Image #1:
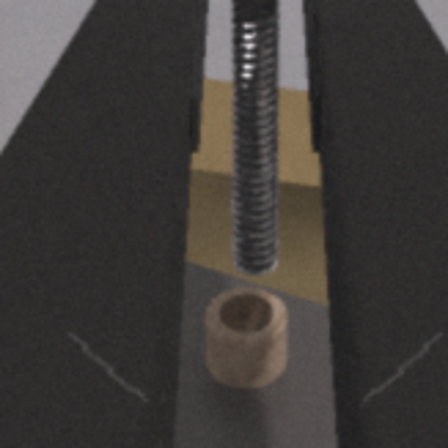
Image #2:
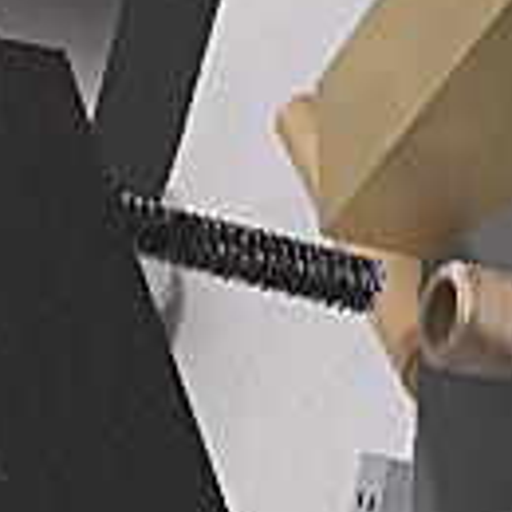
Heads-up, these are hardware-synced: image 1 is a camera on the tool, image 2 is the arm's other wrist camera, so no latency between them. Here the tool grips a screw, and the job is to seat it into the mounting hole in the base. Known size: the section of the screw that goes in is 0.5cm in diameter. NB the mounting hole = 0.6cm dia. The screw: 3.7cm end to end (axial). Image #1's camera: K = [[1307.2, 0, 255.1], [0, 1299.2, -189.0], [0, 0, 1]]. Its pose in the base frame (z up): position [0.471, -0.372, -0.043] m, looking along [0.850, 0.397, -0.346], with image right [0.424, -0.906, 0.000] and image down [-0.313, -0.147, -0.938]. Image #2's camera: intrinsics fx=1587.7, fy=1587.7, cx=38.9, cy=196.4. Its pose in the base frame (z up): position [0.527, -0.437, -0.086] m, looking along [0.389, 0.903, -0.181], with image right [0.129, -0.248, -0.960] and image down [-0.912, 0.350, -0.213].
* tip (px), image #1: [255, 262]
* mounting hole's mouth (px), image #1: [246, 312]
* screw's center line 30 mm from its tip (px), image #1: [255, 10]
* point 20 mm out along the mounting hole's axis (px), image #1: [246, 158]
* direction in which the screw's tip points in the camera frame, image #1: [0.00, 0.95, 0.30]
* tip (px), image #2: [371, 287]
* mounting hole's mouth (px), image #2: [440, 312]
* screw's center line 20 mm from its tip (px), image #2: [140, 228]
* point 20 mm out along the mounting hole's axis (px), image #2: [214, 263]
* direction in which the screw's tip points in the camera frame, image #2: [0.96, 0.25, 0.14]
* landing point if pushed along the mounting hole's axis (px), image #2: [445, 304]
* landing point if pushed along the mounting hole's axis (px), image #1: [255, 312]
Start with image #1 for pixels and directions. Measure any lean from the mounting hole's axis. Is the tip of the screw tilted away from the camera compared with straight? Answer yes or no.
no
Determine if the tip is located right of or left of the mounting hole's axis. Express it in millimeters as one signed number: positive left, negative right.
-1
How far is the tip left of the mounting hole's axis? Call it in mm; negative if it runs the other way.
-1
